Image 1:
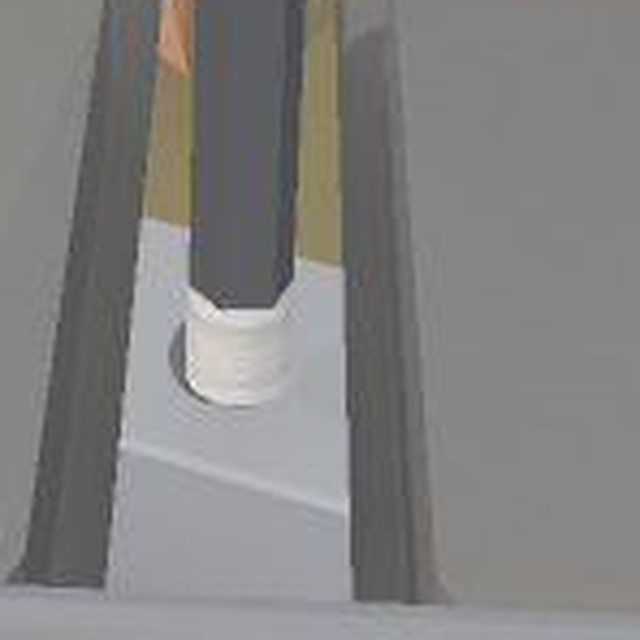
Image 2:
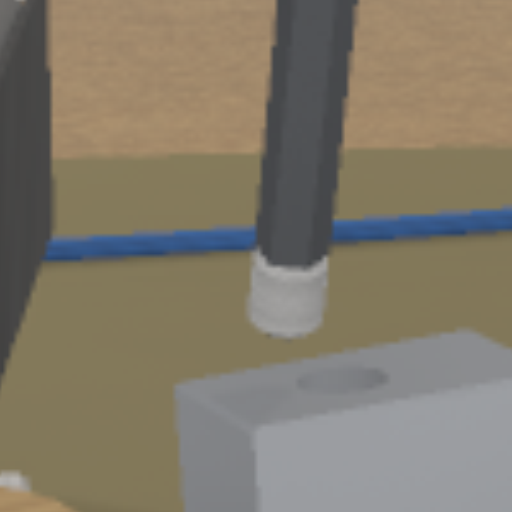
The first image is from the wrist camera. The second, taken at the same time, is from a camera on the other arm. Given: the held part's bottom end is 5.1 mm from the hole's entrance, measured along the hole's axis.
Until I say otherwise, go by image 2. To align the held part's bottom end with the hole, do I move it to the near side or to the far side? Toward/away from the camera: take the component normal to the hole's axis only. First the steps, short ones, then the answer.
Image 2: leading end at (284, 323), hole at (342, 380)
Image 1: leading end at (237, 384), hole at (229, 351)
Let g be the gap along the axis, d the offset away from image 2's camera, and s the offset to the right in image 2
s ≈ -5.3 mm
In image 2 it looks 5.9 mm out along the axis: 0.96 g + 0.28 d = 5.9
In image 1 it looks 0.1 mm across the axis (right is positive): -0.82 d - 0.57 s = 0.1
Solving: g = 5.1 mm, d = 3.6 mm
Answer: Near side
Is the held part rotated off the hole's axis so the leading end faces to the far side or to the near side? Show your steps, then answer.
If it were straight, the held part would be seen about 75° from end-on
It's seen about 55° from end-on
Its back end leans 75 - 55 = 20° to the near side, so its leading end points to the far side
Answer: Far side
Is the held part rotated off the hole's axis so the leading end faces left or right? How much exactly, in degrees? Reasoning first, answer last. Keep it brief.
Leading end at (284, 323)
30 mm back along its center line: (311, 57)
If it were straight, that would be at (264, 18)
The difference has a component of 44.8 px right
At about 10.7 px/mm, that's 44.8 / 10.7 = 4.2 mm
Its back end leans asin(4.2 / 30) = 8° that way, so its leading end points left
Answer: 8° left
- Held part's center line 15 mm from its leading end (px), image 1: (243, 203)
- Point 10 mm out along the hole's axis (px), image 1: (212, 271)
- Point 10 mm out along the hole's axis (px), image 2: (336, 280)
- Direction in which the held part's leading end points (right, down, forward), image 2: [-0.09, 0.79, 0.60]
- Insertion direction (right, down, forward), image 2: [0.06, 0.95, 0.30]
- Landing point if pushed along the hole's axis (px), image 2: (287, 373)
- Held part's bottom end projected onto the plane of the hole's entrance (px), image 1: (245, 424)
